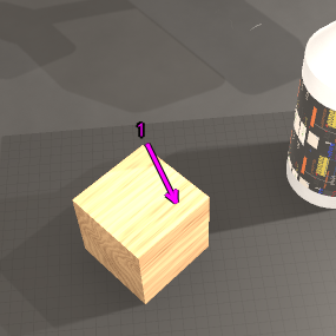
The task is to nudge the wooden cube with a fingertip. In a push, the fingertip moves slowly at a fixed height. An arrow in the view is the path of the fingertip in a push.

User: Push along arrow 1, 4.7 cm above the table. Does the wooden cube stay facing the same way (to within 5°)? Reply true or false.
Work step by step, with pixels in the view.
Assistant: The push goes from (147, 145) to (175, 201).
In the view, it goes mostly down.
The center of mass is at (144, 224). Projected to the push's height, it's at (142, 210).
The push's line passes right of the center of mass.
Pushing down, right of the center of mass, turns it clockwise.
Answer: false
